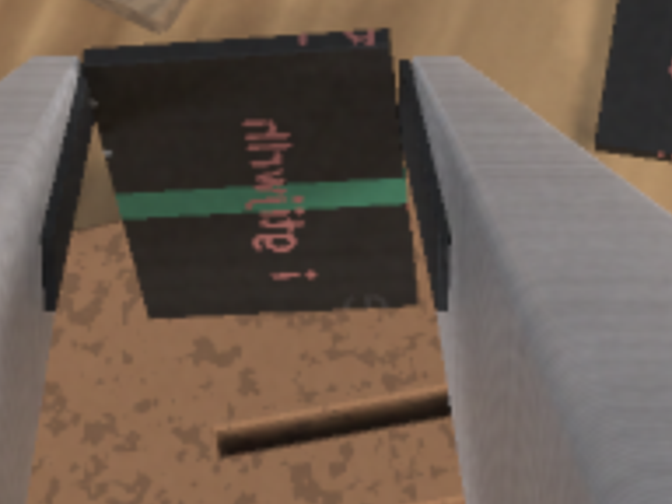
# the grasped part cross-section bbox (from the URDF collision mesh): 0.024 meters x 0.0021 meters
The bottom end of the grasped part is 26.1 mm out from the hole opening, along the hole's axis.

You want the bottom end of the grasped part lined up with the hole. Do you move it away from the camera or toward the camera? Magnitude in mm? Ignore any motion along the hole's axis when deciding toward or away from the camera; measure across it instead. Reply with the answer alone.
Toward, 2.8 mm
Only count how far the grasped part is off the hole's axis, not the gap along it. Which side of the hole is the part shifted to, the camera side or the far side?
The far side, 2.8 mm.
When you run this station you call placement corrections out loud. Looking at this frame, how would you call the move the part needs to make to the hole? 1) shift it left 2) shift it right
2
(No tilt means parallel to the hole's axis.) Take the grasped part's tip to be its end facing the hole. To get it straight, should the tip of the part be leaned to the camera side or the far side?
Lean it 16° to the far side.
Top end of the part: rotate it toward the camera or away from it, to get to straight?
Toward
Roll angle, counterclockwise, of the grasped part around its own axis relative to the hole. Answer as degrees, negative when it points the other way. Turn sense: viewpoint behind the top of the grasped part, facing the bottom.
-8
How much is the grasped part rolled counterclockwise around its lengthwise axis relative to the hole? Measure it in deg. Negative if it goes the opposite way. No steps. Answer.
-8
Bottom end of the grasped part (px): [283, 305]
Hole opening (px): [336, 421]
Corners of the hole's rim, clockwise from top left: [214, 430], [455, 386], [460, 411], [218, 455]
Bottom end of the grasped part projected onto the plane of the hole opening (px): [316, 400]
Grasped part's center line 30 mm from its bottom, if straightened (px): [232, 158]
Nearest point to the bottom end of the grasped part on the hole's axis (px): [306, 327]
